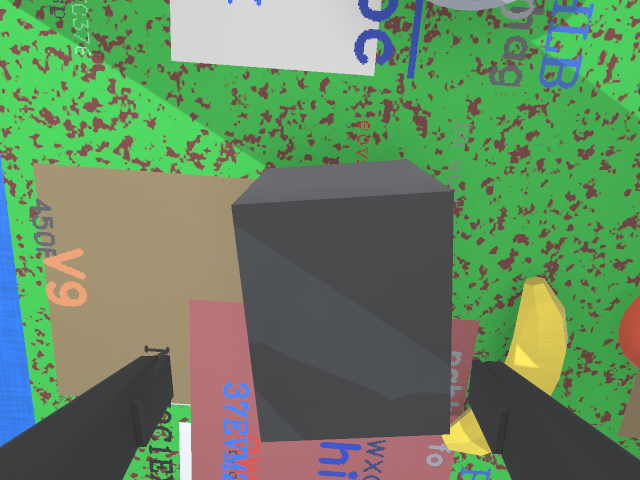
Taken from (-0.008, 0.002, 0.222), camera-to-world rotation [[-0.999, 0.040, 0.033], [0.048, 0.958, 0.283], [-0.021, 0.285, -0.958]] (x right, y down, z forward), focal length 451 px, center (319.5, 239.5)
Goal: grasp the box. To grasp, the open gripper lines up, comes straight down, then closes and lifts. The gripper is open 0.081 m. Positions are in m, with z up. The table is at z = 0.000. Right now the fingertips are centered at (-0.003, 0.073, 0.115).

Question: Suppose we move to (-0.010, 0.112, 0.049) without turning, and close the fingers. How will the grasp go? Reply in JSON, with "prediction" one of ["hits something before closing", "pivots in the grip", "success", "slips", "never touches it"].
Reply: {"prediction": "success"}

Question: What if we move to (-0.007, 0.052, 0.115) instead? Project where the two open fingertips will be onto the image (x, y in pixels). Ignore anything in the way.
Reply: (179, 305) and (491, 310)

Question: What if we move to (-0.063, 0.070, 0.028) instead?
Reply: (368, 255) and (548, 257)

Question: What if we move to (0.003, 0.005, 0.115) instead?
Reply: (106, 121) and (457, 123)

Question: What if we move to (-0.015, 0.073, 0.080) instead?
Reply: (239, 316) and (474, 320)

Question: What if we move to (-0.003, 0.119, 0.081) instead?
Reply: (219, 432) and (436, 436)
